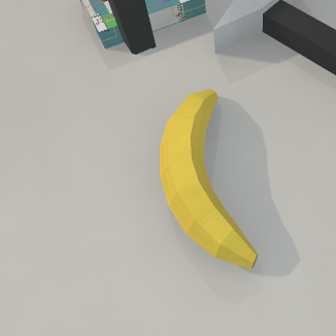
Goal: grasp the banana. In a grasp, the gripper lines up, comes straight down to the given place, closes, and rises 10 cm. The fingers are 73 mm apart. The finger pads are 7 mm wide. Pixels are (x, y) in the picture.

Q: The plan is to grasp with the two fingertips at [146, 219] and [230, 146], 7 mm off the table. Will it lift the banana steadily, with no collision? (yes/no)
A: yes
